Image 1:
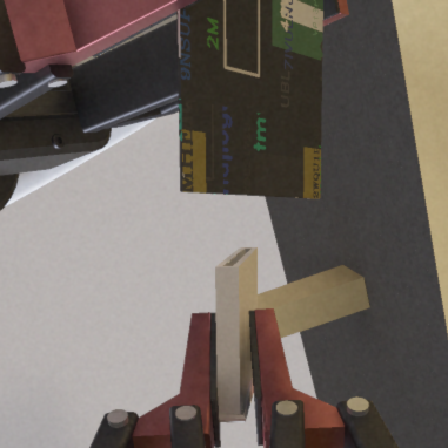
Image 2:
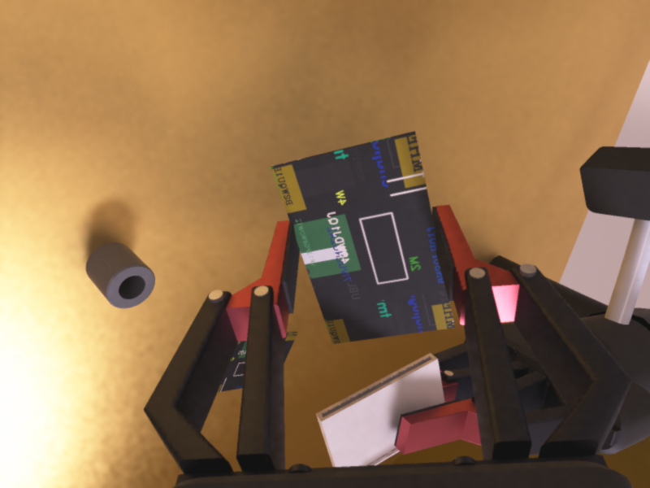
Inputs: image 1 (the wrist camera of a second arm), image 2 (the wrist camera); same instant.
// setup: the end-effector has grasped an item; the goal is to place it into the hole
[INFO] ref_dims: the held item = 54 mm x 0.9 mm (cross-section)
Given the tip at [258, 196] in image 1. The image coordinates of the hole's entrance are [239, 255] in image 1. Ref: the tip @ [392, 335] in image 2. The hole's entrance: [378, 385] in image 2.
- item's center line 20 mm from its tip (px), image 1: [258, 110]
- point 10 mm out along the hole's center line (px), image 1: [238, 218]
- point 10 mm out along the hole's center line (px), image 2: [374, 367]
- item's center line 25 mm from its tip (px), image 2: [378, 288]
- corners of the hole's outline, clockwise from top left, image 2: [322, 413], [428, 356], [431, 359], [324, 416]
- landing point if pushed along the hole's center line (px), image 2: [397, 363]
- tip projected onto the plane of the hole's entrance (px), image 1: [258, 260]

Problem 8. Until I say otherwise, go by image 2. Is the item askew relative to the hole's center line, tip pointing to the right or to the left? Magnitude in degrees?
3.0° right

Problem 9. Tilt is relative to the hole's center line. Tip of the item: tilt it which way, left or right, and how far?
3.0° to the left

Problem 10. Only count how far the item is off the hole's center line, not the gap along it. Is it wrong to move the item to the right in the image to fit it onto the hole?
Yes

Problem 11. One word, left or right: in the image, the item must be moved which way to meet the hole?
left

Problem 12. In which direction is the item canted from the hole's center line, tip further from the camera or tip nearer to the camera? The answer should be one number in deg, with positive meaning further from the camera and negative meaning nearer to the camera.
1.4

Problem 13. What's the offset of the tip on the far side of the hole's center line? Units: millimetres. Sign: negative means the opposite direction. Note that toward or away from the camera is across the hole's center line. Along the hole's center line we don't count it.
11.2

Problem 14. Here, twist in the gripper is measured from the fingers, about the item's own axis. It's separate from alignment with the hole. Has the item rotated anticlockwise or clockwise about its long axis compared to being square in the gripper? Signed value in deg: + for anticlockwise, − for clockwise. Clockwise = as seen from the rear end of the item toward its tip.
-5.6

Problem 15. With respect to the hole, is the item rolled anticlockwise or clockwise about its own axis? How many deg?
33.6° clockwise

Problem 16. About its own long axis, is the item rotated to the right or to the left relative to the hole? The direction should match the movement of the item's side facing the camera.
left
